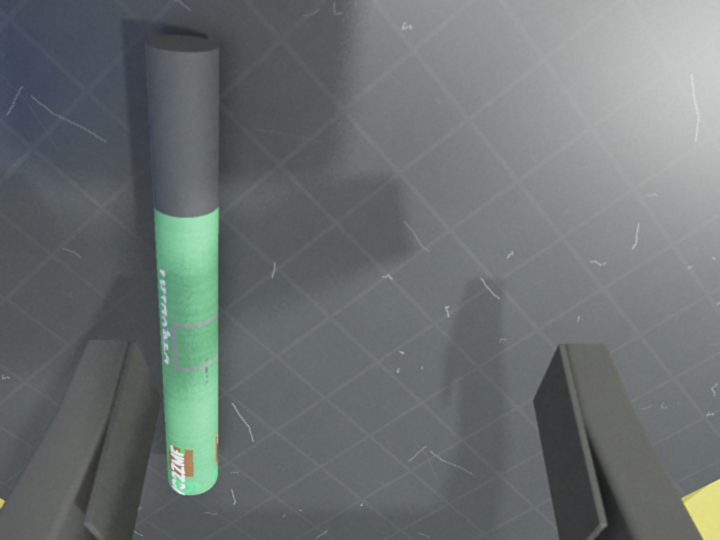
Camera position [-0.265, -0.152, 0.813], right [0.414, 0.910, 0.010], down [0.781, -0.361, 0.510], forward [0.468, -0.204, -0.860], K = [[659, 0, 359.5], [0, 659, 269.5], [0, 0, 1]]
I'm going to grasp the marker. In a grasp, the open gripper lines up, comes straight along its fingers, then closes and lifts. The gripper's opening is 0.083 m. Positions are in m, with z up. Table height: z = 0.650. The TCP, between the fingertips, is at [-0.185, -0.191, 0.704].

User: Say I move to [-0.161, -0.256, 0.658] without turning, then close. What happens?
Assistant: It's held firmly, and lifts cleanly.
